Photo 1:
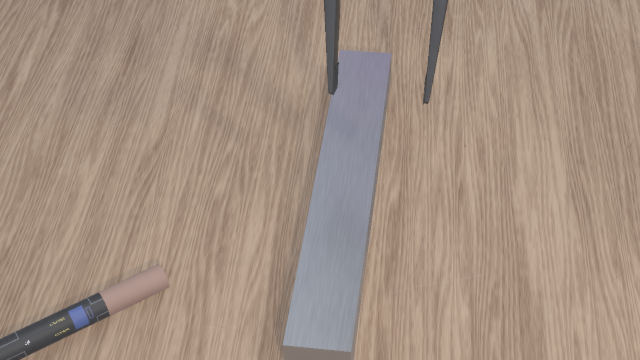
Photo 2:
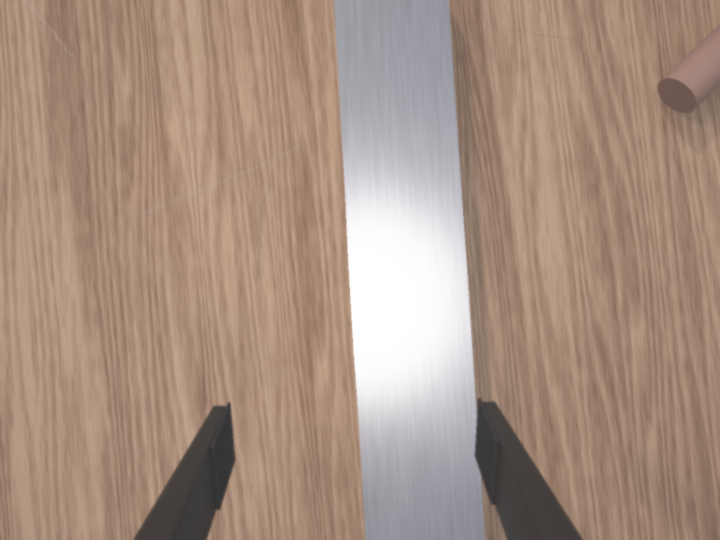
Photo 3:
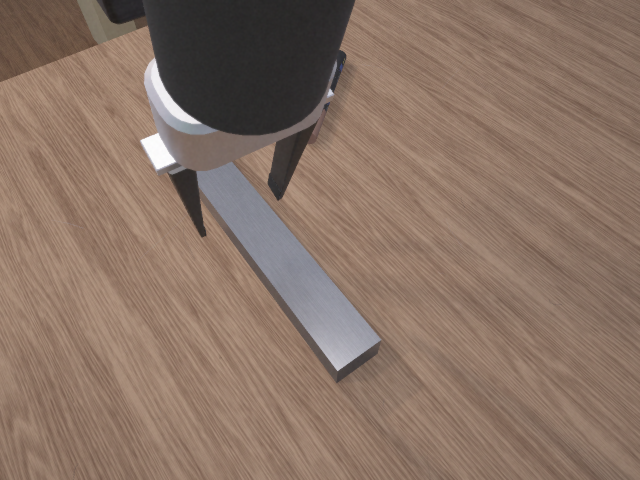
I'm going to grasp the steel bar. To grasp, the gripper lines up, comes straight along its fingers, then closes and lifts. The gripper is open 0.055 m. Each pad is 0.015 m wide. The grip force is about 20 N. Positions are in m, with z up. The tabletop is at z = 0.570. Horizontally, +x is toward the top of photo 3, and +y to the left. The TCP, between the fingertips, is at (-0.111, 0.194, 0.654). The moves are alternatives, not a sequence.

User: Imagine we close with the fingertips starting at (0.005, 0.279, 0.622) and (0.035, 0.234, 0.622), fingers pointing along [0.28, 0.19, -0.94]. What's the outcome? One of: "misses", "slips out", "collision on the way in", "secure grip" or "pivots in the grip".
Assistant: misses

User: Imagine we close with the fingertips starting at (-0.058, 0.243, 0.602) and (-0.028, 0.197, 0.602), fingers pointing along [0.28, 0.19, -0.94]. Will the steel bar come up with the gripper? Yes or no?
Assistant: No

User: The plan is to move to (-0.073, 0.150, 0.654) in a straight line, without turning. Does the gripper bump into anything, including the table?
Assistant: No

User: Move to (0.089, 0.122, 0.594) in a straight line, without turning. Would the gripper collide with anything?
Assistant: No.
